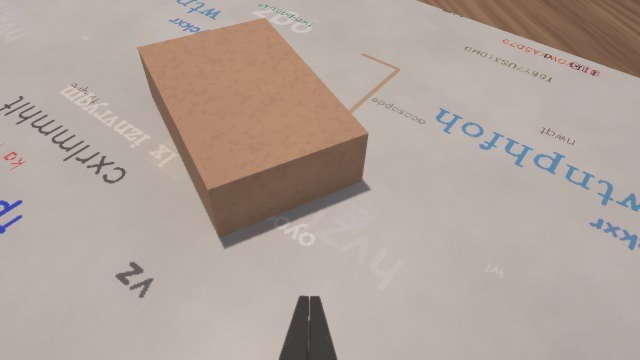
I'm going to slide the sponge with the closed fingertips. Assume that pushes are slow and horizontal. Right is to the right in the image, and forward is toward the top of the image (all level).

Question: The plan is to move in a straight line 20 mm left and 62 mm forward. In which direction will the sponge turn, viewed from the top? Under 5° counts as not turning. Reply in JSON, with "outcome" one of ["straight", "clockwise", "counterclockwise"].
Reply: {"outcome": "straight"}

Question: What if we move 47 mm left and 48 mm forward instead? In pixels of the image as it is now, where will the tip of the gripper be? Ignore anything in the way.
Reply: [190, 187]
